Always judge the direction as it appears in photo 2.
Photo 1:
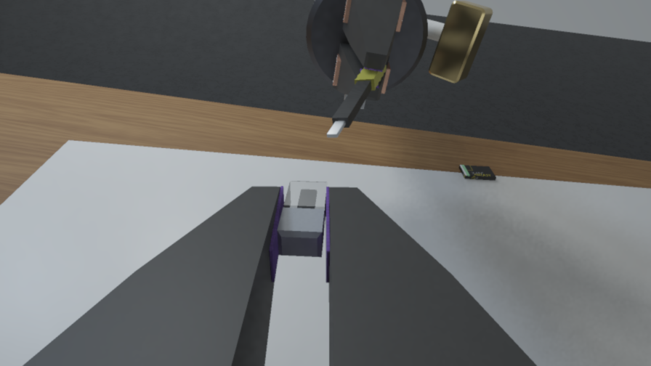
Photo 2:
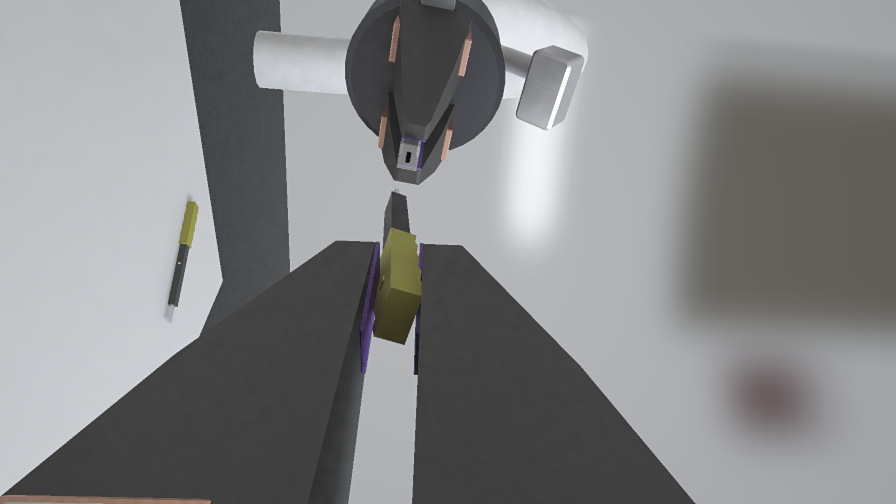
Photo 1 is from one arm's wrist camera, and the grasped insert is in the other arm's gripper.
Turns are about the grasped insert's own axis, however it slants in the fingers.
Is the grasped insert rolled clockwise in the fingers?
yes
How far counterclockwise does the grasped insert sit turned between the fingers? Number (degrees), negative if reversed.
-17
